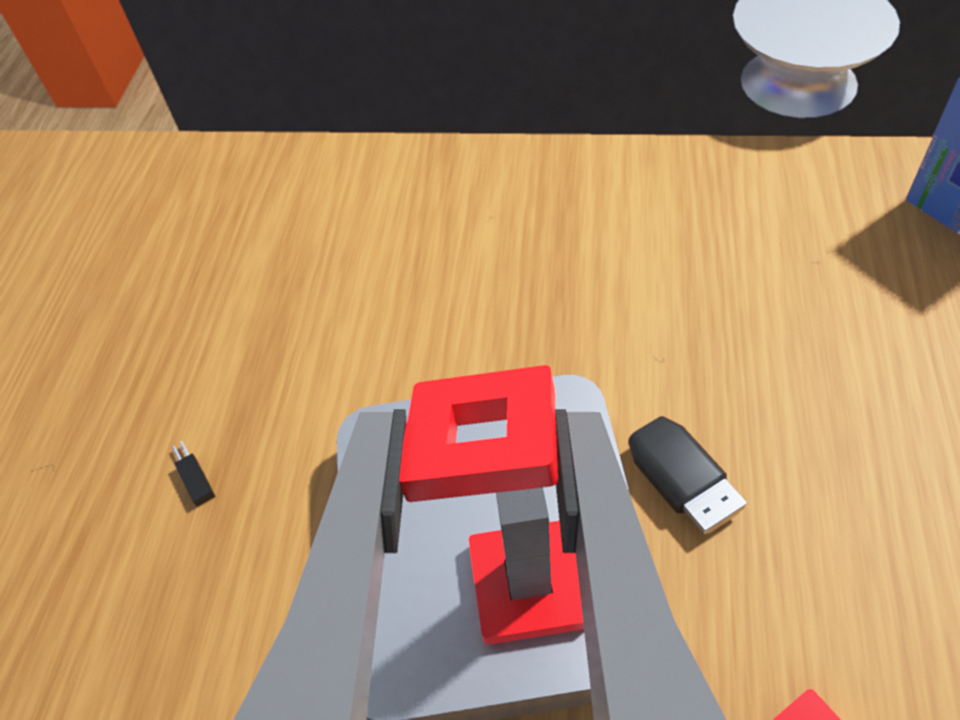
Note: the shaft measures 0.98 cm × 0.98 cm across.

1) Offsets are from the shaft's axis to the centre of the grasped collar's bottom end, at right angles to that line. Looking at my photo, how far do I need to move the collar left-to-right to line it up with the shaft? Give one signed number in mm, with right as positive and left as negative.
+5.7 mm

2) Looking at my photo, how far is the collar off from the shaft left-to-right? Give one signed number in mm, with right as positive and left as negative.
-5.7 mm

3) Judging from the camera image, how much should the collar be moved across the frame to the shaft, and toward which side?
5.7 mm toward the right

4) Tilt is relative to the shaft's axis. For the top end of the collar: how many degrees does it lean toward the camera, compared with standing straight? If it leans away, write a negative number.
-18°

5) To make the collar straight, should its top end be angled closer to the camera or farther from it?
It should be angled closer to the camera.

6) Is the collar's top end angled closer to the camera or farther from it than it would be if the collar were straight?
It's angled farther from the camera.

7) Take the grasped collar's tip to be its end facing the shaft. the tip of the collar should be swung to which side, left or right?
left

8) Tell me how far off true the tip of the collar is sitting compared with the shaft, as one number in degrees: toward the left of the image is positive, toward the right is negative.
-6°

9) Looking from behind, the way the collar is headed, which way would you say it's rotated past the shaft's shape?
Clockwise.
